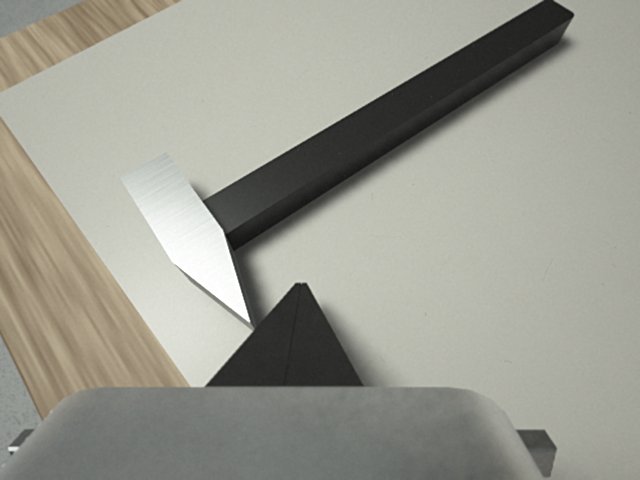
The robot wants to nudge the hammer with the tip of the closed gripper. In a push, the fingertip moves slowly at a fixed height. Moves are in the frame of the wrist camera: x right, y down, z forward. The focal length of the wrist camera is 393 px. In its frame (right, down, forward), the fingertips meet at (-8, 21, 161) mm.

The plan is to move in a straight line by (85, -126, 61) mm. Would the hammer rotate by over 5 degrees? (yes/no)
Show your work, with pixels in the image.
The push goes from (301, 291) to (456, 54).
In the image, it goes mostly up.
The center of mass is at (227, 211). Projected to the push's height, it's at (225, 207).
The push's line passes right of the center of mass.
Pushing up, right of the center of mass, turns it counterclockwise.
Answer: yes

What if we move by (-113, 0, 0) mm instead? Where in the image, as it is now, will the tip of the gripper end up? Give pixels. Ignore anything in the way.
(26, 291)

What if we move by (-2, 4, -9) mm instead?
(295, 304)
